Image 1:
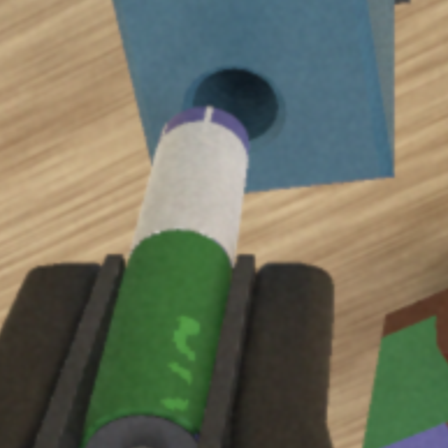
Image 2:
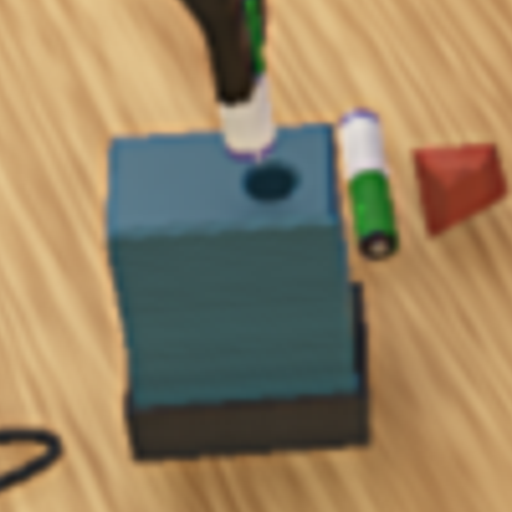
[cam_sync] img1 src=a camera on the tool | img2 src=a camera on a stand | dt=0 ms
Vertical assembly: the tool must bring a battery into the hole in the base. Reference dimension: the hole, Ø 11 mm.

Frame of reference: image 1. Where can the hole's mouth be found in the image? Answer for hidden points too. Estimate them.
(234, 110)
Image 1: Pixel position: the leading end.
(204, 143)
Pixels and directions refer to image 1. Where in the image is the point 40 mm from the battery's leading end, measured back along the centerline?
(150, 420)
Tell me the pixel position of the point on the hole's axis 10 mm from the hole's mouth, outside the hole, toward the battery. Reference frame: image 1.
(223, 157)
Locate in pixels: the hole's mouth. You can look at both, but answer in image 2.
(270, 180)
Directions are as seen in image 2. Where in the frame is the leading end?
(250, 147)
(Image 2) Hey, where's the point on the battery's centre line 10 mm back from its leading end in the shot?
(246, 112)
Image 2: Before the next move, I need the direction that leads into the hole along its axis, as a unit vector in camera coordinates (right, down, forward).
[0.02, 0.72, 0.70]
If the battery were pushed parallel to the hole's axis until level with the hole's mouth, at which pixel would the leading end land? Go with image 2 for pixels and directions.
(255, 186)
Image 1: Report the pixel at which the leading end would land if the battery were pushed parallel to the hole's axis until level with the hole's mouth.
(219, 90)
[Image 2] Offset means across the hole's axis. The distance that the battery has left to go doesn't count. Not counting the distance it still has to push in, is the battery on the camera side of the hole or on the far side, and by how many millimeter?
On the camera side, 1.1 mm.
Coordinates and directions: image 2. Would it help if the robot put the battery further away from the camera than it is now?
Yes
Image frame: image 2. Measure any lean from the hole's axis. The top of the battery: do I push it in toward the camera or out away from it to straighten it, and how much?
In toward the camera, 2.6 degrees
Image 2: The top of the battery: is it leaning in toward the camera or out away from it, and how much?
Out away from the camera, 2.6 degrees
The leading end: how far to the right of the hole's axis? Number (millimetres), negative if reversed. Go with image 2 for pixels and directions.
-3.3
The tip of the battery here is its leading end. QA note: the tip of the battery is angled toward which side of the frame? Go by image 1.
Left
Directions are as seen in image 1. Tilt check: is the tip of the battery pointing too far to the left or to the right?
left
